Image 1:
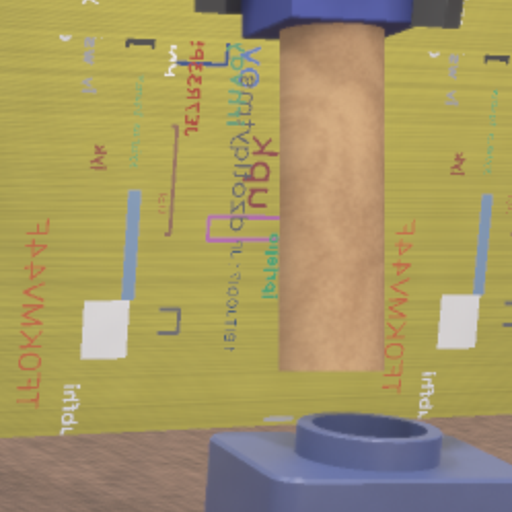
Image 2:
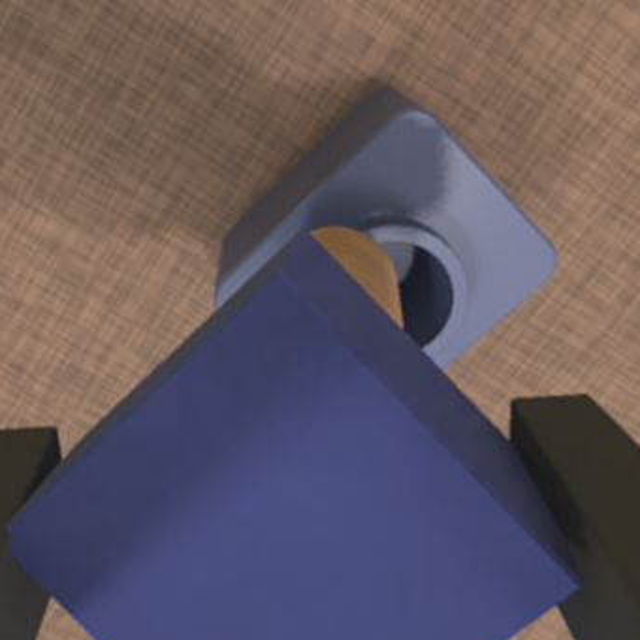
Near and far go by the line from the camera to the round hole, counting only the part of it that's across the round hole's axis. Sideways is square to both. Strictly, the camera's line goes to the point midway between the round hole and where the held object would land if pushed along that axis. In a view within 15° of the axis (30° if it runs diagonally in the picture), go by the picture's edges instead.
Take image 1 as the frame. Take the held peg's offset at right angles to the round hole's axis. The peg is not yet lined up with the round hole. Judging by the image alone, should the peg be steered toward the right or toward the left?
Toward the right
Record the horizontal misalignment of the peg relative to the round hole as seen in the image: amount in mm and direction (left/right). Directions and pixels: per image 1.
12.1 mm left
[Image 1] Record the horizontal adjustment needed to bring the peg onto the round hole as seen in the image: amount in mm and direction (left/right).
12.1 mm right
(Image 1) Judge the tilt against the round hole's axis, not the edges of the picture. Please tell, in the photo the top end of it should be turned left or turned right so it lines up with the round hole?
right
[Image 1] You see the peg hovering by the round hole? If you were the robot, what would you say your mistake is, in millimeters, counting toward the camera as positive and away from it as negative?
-13.4 mm
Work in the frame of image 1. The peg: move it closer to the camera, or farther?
Closer
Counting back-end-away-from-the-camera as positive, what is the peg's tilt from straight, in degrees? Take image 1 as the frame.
10 degrees
